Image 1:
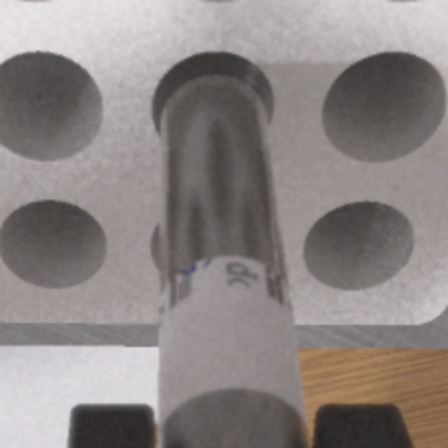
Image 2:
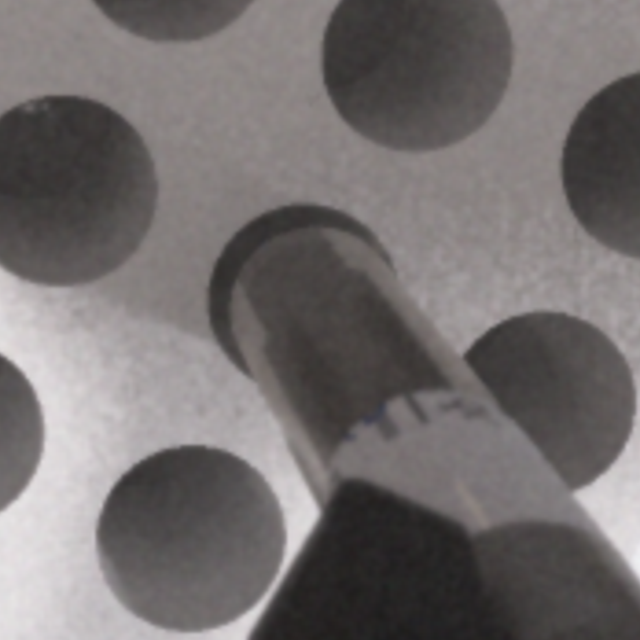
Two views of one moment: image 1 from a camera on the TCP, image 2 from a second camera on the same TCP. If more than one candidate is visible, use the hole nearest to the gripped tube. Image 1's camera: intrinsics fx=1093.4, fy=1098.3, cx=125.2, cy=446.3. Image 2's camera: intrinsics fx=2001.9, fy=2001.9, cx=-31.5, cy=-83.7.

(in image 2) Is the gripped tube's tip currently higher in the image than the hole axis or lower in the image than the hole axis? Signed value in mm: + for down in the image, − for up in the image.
-0.3

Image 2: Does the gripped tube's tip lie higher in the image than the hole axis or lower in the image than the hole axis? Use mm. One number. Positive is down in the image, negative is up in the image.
-0.3

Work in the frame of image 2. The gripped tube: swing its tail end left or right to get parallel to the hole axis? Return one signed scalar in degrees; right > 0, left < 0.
1

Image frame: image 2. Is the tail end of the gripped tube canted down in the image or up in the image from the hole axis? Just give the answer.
down

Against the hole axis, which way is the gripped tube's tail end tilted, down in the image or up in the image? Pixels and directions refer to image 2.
down

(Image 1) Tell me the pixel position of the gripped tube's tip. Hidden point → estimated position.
(213, 122)

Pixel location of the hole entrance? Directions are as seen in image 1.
(212, 108)

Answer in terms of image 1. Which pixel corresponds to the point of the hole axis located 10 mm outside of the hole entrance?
(214, 140)

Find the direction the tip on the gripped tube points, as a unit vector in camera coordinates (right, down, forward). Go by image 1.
[0.03, -0.71, 0.71]

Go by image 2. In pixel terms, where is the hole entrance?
(303, 299)

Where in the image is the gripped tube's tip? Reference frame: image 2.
(311, 306)

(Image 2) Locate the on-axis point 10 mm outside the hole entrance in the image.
(322, 322)

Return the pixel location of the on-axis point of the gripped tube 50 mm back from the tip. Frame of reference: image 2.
(424, 482)

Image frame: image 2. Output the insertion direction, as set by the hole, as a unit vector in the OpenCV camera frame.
[-0.04, -0.07, 1.00]

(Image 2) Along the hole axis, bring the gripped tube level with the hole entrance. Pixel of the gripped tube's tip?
(304, 296)

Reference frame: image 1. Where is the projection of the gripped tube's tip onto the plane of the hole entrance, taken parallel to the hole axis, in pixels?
(212, 110)
